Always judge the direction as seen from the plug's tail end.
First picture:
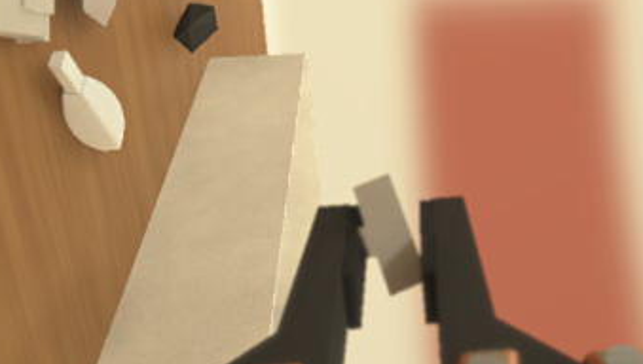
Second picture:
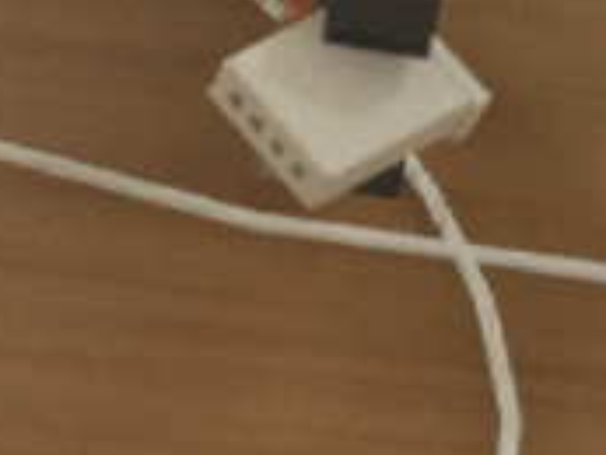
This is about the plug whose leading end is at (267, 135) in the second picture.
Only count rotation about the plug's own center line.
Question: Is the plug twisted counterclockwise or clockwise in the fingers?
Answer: Counterclockwise
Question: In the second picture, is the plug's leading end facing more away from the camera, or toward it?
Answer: Toward
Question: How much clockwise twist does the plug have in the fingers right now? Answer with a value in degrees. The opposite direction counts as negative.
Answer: -18
